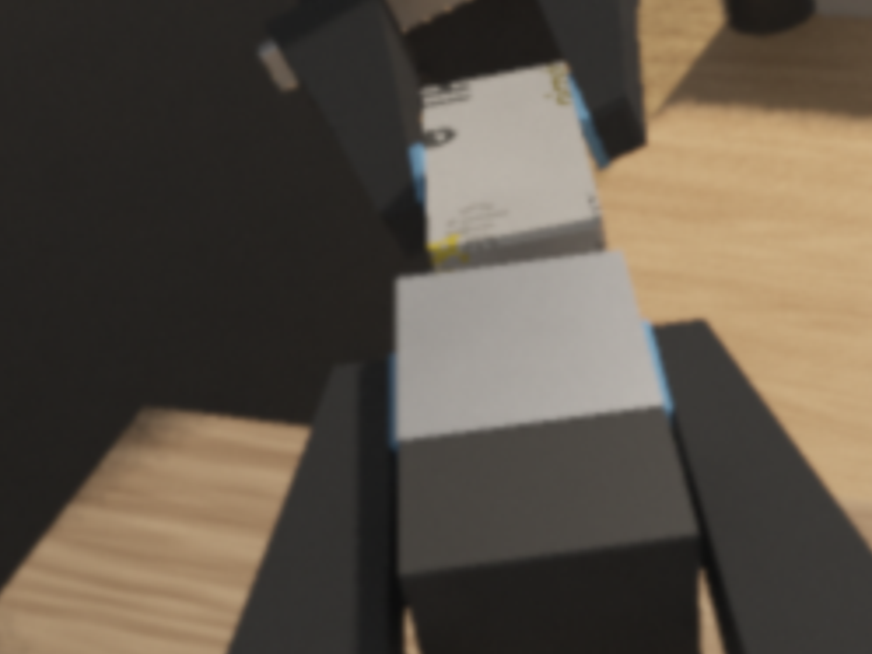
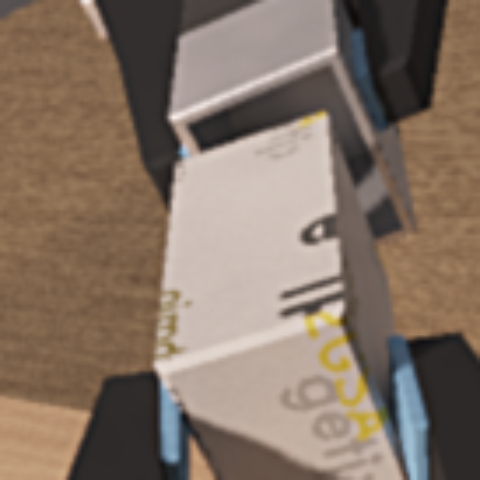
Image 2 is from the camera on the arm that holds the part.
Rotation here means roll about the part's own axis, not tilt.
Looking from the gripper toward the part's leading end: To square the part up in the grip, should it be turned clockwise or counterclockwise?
Clockwise

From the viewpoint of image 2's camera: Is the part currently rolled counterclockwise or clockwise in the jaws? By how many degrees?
14 degrees counterclockwise

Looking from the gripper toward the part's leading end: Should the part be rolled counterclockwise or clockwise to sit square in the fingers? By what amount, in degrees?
14 degrees clockwise

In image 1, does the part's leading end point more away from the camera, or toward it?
Toward

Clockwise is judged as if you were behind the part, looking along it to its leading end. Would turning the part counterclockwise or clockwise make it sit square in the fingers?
Clockwise

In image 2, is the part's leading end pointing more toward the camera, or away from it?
Away
